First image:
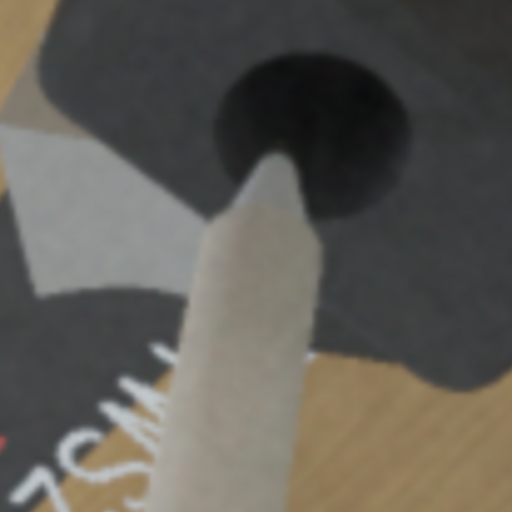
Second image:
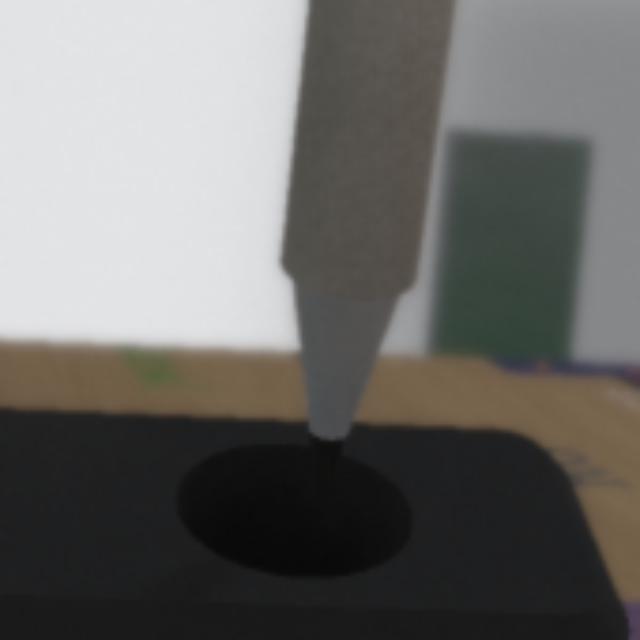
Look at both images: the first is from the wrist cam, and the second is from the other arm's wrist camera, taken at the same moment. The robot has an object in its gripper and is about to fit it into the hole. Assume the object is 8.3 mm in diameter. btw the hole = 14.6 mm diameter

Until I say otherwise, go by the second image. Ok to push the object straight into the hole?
Yes. It's lined up and straight, so push it straight in.
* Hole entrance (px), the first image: (312, 137)
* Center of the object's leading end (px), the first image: (281, 143)
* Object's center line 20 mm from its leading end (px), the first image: (253, 299)
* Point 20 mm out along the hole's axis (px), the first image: (288, 292)
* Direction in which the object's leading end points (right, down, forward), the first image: [0.16, -0.51, 0.84]
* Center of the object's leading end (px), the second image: (322, 480)
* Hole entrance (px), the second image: (294, 507)
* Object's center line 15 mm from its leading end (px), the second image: (349, 262)
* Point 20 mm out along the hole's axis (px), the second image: (327, 212)
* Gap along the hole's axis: 0.12 cm
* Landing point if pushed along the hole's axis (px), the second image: (320, 496)
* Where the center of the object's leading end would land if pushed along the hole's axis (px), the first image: (283, 134)
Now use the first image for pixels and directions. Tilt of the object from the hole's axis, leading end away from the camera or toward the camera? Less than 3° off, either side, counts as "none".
none
